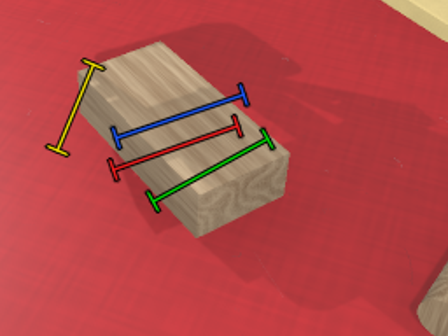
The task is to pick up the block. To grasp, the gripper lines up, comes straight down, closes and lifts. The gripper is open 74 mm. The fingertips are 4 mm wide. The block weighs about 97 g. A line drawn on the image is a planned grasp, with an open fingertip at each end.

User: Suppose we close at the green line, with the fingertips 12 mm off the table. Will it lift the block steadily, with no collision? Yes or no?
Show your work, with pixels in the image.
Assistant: Open fingertips: [153, 201] and [267, 139]
Way in: clear.
The fingers overlap it by 16 mm from their tips.
Width at the pads: 52 mm
Once gripped, the pads press on it about 5° from head-on.
Weight: about 97 g
Center of mass: [176, 131], 31 mm horizontally from the middle of where it's gripped
The pads can hold that.
Answer: Yes
